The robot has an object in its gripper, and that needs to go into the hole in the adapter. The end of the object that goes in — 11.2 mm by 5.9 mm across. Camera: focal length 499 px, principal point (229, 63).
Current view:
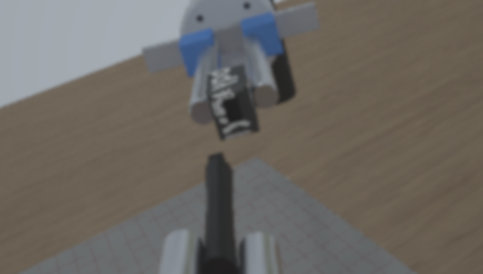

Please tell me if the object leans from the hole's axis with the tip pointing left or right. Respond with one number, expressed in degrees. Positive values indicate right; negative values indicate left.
-1
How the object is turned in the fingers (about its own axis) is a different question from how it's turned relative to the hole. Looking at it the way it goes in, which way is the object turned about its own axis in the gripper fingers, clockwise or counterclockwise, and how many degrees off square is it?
18° counterclockwise
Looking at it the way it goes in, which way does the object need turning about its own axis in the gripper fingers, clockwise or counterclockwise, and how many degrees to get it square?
18° clockwise
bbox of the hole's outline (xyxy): [221, 96, 243, 124]
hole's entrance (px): (232, 110)
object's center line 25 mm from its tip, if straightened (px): (218, 201)
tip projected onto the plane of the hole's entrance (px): (219, 132)
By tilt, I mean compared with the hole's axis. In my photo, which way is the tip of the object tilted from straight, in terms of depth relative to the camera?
Toward the camera
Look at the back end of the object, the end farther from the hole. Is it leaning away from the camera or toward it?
Away
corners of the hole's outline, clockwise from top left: (221, 100), (236, 96), (243, 120), (229, 124)
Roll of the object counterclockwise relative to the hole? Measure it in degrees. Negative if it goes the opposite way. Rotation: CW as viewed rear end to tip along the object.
1
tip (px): (219, 164)
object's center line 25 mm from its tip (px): (219, 205)
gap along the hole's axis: 29.0 mm
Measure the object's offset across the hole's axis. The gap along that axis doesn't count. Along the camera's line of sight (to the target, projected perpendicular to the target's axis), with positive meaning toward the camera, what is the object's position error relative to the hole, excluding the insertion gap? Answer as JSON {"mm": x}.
{"mm": -10.5}
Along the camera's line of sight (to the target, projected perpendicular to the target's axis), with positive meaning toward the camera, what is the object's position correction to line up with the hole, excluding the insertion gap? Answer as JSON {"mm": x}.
{"mm": 10.5}
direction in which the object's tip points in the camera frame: [-0.03, -0.36, 0.93]
